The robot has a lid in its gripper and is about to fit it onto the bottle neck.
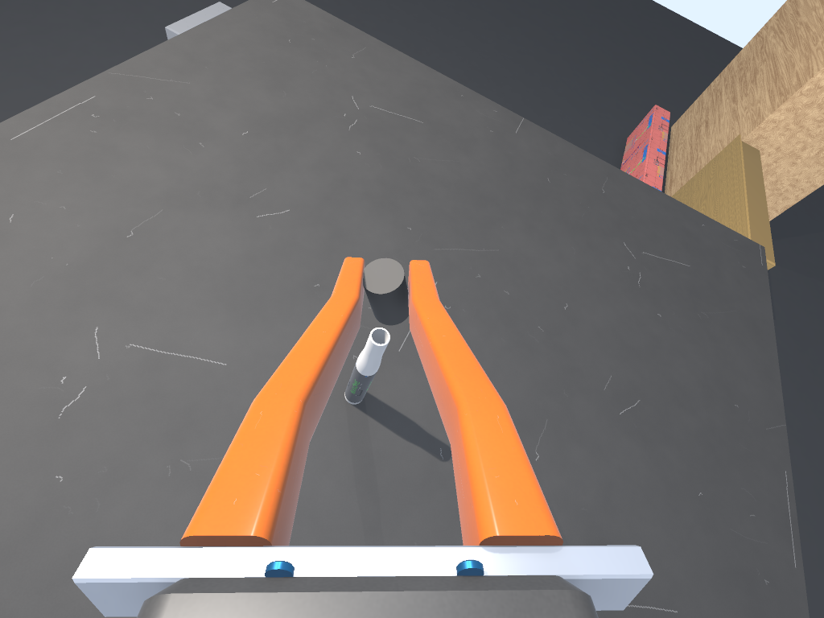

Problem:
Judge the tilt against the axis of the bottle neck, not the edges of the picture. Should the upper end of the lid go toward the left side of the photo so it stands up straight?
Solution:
No
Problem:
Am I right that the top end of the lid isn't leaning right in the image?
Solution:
Yes
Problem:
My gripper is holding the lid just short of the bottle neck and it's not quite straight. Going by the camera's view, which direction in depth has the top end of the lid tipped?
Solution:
Toward the camera
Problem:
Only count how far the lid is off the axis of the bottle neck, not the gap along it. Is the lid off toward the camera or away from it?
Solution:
toward
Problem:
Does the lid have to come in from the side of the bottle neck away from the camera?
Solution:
No
